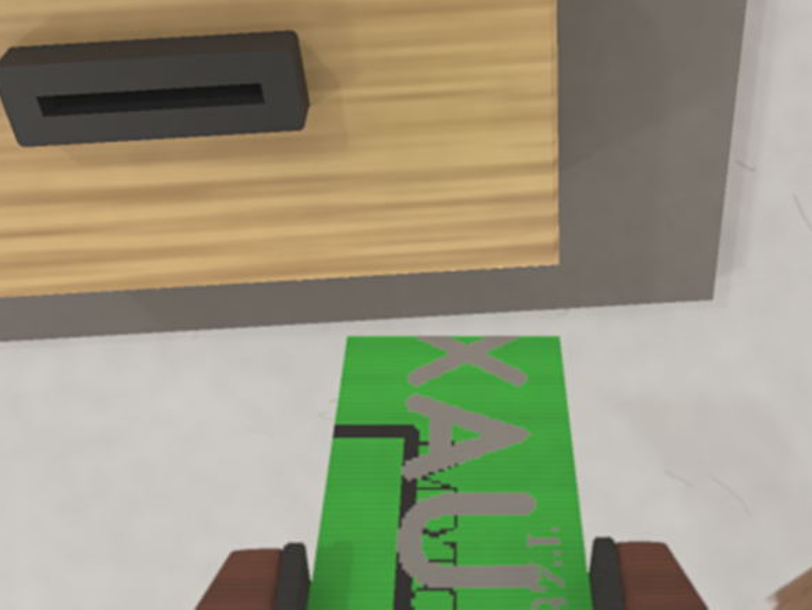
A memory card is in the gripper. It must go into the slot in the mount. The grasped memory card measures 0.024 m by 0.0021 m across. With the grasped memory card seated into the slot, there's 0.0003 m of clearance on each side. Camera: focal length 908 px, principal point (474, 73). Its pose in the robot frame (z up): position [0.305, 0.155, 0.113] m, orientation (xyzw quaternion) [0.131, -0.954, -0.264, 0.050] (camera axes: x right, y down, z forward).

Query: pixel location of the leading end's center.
(453, 341)
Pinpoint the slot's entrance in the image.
(151, 100)
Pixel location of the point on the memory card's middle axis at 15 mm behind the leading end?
(452, 456)
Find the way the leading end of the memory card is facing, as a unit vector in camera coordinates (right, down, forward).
[-0.01, -0.52, 0.86]
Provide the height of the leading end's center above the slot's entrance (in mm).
12.1
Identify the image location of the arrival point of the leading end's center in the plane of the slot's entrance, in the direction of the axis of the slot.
(452, 266)
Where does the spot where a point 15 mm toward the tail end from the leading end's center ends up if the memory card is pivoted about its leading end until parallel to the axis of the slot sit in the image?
(454, 457)
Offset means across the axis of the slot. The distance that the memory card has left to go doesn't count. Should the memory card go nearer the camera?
Yes
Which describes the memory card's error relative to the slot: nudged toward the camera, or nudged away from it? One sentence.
It's nudged away from the camera.
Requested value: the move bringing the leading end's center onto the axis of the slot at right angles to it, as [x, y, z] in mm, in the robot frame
[38.5, -15.2, 0.0]
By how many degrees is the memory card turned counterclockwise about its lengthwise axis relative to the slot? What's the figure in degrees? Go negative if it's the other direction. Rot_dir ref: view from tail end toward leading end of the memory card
-4
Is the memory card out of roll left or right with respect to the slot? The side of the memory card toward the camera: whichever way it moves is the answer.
right
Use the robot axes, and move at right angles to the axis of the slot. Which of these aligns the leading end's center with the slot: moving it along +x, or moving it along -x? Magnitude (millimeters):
38.5 mm +x
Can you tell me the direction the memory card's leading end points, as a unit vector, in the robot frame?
[-0.02, 0.00, -1.00]
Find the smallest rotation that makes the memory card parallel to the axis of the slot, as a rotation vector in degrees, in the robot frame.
[0, -1, 0]
